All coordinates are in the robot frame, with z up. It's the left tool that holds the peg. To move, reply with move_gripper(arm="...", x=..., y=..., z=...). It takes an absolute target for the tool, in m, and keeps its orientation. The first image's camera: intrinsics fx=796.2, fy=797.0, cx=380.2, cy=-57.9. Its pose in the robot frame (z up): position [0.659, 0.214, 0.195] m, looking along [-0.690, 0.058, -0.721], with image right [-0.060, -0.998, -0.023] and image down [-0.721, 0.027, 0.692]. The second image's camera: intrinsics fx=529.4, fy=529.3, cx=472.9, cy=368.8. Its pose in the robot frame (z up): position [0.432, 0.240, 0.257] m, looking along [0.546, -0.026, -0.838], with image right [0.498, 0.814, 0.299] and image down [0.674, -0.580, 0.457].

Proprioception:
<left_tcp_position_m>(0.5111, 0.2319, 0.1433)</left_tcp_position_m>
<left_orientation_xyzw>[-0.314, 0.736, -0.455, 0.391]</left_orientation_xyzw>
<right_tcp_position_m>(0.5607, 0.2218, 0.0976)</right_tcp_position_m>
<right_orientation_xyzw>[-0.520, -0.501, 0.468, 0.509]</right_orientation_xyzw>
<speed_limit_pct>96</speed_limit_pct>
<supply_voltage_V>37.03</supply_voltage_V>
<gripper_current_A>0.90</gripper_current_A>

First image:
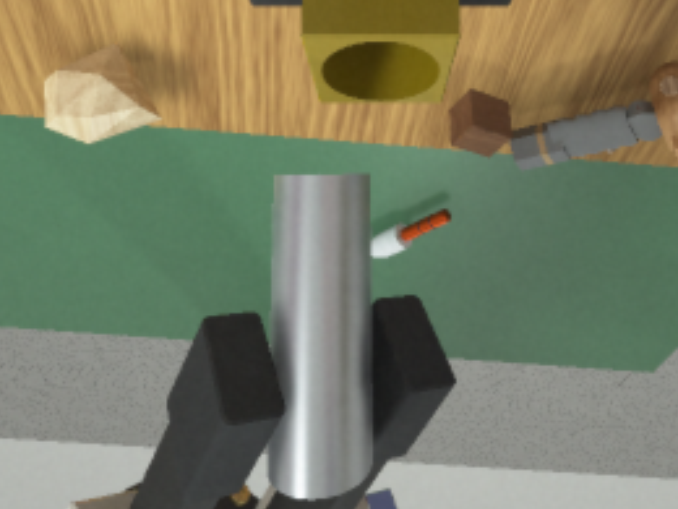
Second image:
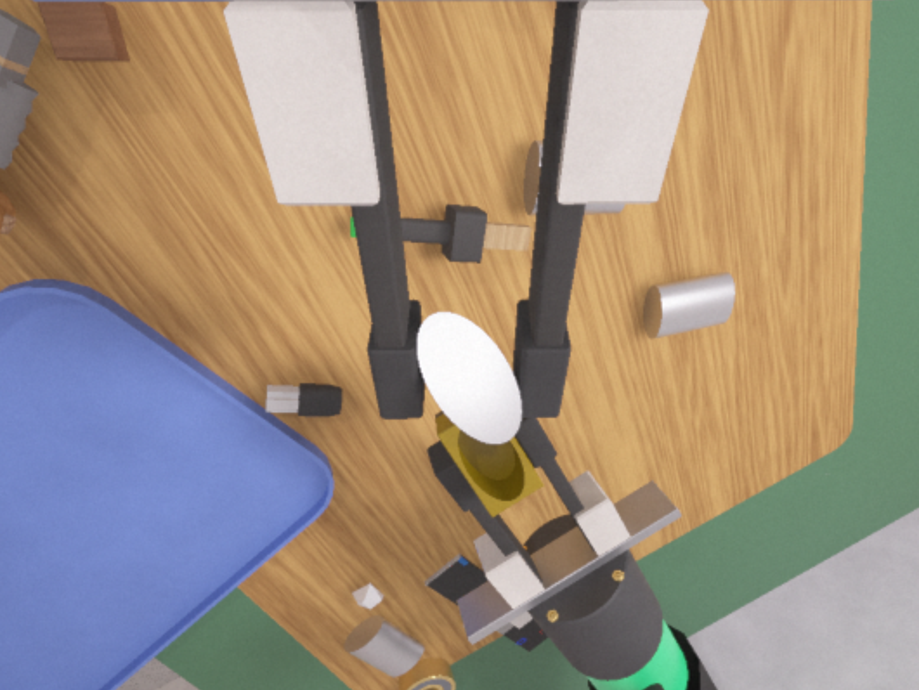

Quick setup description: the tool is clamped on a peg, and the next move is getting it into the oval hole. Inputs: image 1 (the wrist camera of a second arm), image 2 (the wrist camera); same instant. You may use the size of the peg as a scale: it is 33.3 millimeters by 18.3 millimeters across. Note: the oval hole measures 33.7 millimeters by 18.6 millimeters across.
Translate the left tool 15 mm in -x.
move_gripper(arm="left", x=0.4961, y=0.2319, z=0.1433)
